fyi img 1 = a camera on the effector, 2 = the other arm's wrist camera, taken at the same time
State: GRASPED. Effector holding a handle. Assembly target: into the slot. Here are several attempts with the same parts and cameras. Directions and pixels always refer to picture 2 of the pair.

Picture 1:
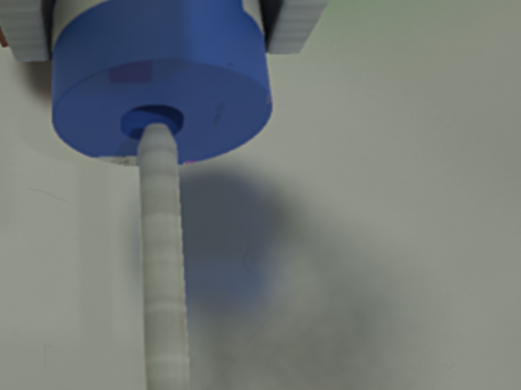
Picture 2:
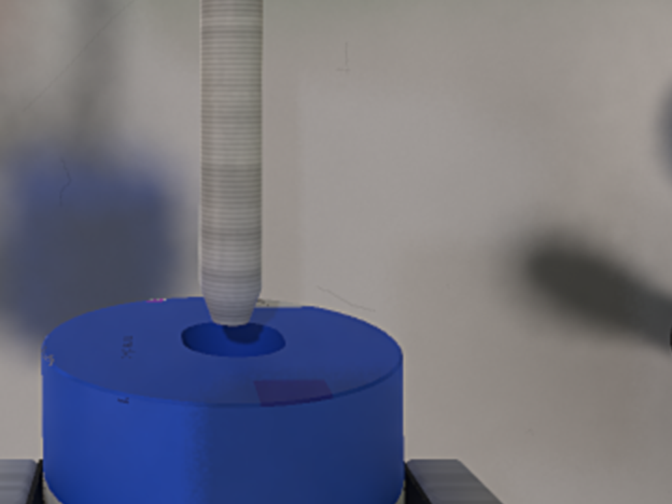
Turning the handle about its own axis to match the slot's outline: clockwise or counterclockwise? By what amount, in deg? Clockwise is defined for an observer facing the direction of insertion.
0.0°
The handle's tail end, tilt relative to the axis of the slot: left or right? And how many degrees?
right, 0.6°
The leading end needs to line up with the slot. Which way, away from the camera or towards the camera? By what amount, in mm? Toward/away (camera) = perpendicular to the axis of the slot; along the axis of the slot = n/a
away, 3 mm
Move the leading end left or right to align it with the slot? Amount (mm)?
0 mm
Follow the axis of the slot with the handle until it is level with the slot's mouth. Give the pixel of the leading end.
(230, 345)

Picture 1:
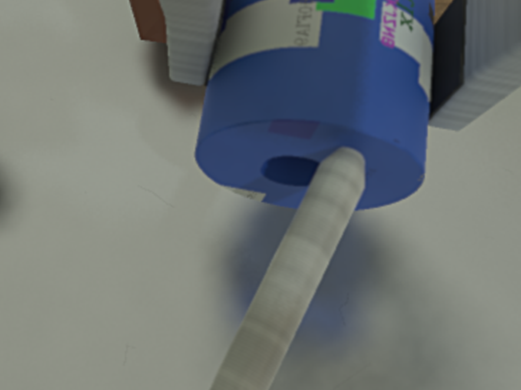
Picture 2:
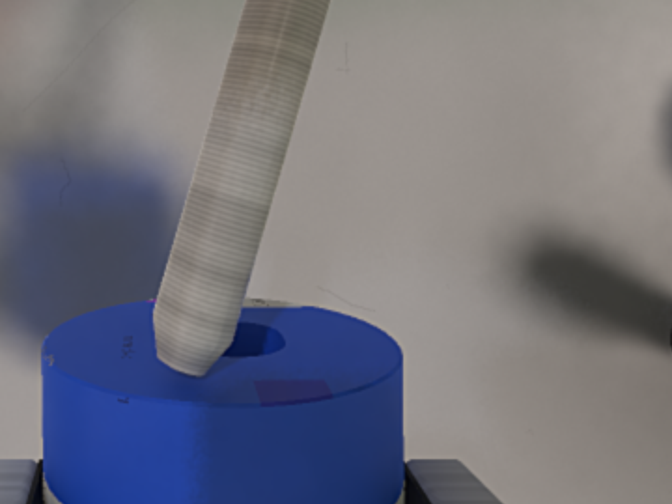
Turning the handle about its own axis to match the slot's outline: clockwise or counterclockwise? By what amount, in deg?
clockwise, 31.1°
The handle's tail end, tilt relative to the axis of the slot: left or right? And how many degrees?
right, 16.8°
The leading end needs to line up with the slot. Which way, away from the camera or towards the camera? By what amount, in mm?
away, 15 mm
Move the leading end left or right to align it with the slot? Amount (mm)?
right, 6 mm
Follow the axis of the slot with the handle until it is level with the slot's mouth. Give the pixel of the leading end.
(180, 379)

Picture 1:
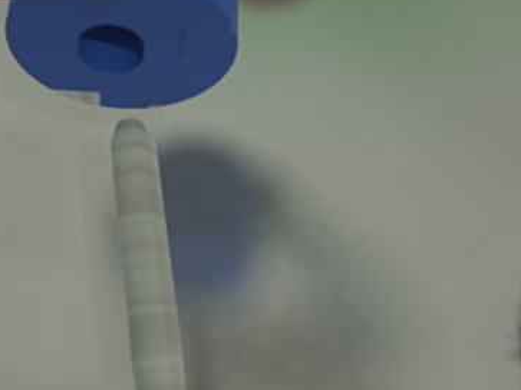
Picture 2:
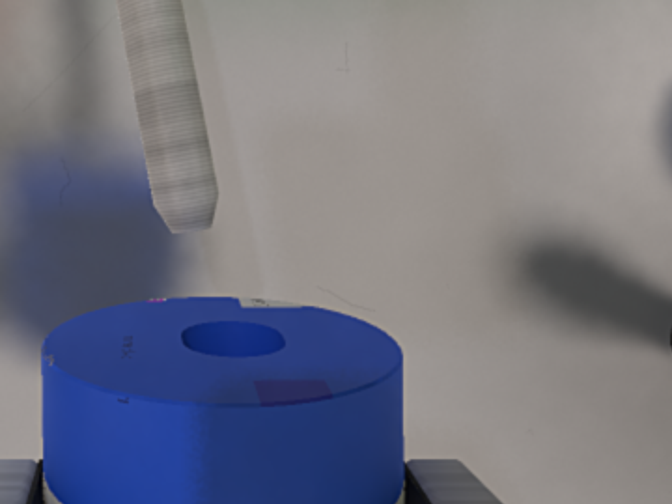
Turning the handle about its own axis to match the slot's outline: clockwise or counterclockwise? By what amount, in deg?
clockwise, 30.4°
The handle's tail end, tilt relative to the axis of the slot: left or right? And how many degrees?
left, 10.3°
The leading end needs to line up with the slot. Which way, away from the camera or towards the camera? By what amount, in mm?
towards, 5 mm
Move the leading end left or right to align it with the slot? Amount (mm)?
right, 5 mm
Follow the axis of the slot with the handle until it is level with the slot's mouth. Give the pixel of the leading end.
(192, 325)
